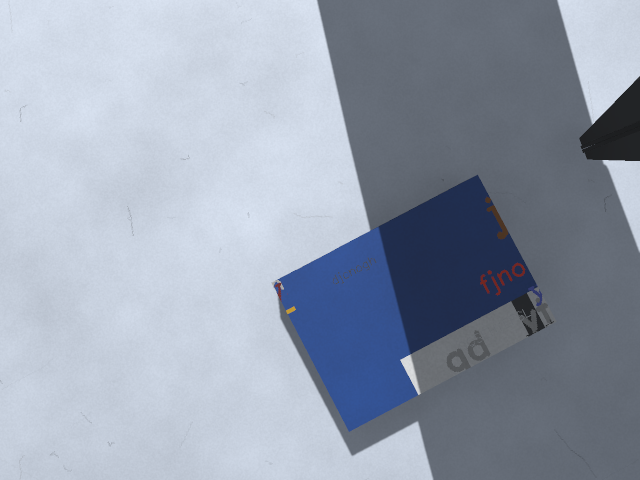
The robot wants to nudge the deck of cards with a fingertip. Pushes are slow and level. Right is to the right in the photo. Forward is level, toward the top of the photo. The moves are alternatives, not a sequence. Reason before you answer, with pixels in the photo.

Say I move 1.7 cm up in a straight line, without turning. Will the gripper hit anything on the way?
Path of the gripper's tip: (594, 145) to (621, 134)
Height above the table: 0.9 cm to 2.5 cm
Nothing is in the way.
Answer: No.

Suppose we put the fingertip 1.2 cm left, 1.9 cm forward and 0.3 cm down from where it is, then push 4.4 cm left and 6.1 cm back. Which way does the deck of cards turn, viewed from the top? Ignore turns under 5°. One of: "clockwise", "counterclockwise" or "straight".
Center of mass: (409, 300)
Path: (557, 98) to (443, 256)
Looking along the push, its line passes 0.1 cm left of the center of mass.
That leaves almost no lever to turn it.
Answer: straight

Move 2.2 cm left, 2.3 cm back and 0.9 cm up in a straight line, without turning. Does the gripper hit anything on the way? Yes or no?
Path of the gripper's tip: (594, 145) to (547, 204)
Height above the table: 0.9 cm to 1.7 cm
Nothing is in the way.
Answer: No
